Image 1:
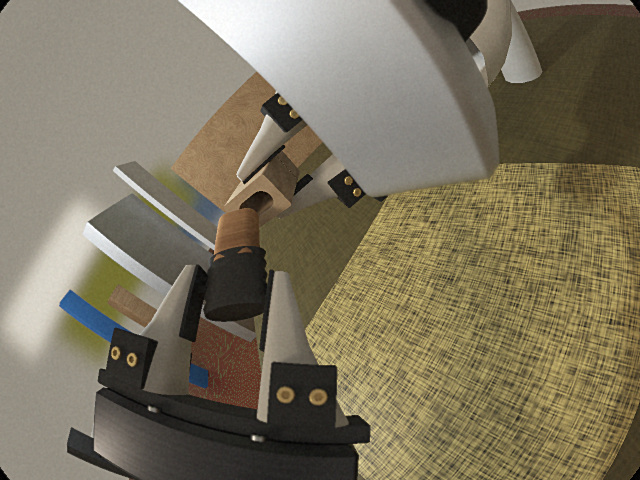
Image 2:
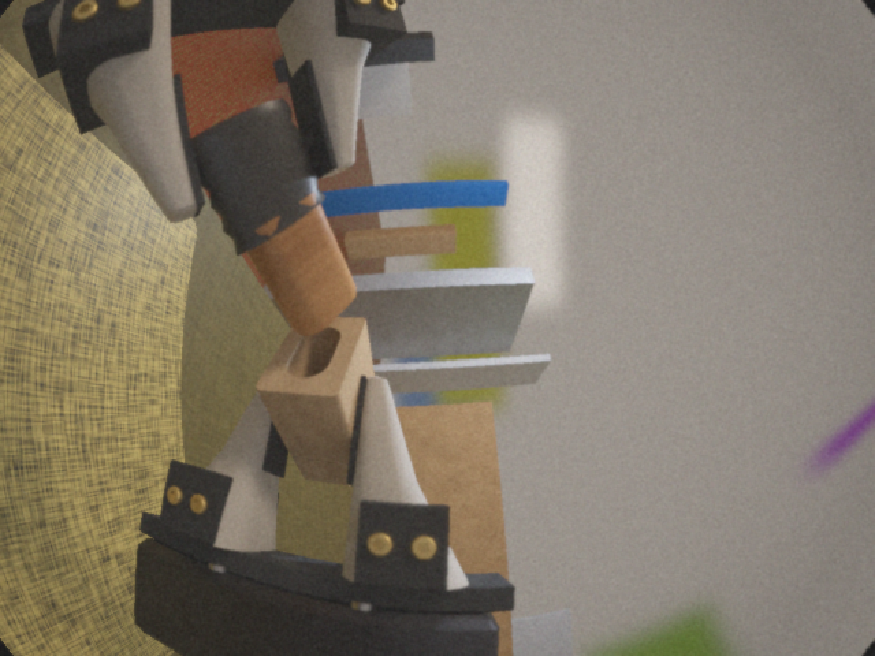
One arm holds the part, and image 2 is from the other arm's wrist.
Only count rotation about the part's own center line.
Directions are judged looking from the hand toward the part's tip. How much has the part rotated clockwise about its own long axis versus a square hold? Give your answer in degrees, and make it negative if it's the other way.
-8

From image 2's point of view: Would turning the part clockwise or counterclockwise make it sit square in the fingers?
clockwise

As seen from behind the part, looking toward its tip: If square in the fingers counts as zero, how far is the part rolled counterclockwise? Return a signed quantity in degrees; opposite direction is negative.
8

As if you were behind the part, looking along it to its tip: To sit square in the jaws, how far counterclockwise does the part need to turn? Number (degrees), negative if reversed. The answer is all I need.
-8

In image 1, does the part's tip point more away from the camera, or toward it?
away
